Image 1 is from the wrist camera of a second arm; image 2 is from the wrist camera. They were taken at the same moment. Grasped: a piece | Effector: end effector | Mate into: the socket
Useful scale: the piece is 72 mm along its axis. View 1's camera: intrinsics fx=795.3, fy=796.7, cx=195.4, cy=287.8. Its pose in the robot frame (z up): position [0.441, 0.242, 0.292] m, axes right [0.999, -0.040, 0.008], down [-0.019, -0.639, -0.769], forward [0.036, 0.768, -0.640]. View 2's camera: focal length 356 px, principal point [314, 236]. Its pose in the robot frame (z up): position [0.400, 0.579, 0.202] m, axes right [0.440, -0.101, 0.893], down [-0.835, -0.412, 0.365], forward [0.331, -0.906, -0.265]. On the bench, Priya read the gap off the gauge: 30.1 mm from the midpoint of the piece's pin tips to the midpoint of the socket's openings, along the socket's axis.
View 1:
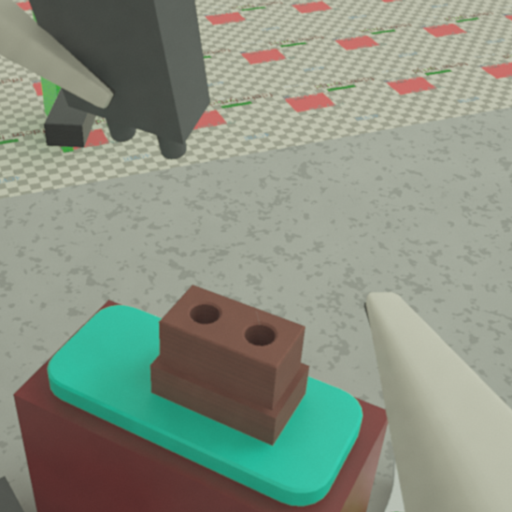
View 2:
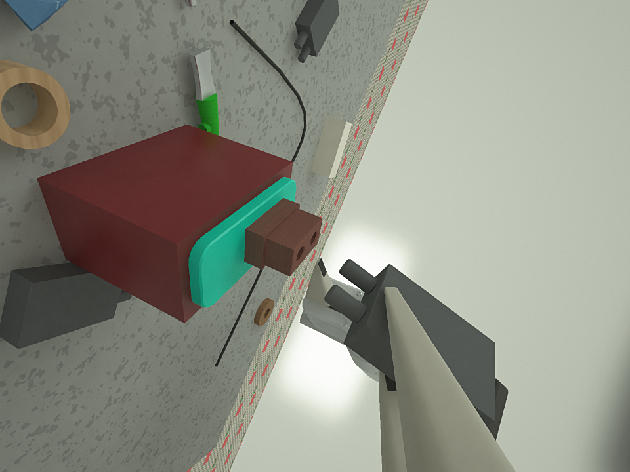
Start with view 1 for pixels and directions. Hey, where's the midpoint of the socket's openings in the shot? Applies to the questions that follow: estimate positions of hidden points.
[232, 322]

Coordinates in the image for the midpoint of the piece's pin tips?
[148, 141]

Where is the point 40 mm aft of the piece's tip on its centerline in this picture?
[120, 34]

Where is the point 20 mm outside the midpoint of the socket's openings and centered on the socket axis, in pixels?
[234, 264]

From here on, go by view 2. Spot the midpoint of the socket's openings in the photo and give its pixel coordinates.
[307, 246]

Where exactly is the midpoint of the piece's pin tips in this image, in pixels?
[336, 277]

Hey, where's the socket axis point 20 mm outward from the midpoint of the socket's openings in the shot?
[340, 260]

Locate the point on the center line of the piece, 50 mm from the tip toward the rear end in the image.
[437, 353]

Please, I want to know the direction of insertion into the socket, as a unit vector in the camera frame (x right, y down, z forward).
[-0.89, -0.36, 0.27]

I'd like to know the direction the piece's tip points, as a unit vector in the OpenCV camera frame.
[-0.80, -0.60, -0.02]

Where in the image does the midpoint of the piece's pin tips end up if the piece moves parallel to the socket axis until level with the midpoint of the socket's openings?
[271, 249]

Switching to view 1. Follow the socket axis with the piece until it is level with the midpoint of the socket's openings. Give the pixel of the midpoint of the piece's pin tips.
[151, 227]

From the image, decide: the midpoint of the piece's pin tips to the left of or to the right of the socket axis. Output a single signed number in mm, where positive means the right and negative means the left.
-23.3

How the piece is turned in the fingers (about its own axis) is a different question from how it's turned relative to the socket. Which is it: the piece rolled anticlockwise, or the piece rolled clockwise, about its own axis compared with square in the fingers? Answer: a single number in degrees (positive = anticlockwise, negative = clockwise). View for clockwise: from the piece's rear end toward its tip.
+1

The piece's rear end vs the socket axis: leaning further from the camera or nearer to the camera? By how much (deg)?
Nearer, 21°

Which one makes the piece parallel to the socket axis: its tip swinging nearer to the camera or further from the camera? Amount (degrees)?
Nearer, 21°

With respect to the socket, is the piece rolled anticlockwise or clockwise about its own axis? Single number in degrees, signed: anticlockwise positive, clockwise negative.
+1

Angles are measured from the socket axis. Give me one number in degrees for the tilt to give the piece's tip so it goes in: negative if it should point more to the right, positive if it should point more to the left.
+7°

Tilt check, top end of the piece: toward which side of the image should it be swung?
Right

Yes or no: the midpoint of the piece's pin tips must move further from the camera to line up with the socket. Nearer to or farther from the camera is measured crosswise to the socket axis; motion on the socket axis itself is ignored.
No

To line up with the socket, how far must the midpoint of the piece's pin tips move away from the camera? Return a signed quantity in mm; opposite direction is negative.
-43.7

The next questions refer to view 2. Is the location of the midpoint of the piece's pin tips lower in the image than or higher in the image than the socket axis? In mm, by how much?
Lower, 8.0 mm

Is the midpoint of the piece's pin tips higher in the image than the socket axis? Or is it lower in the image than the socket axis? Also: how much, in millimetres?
Lower, 8.0 mm
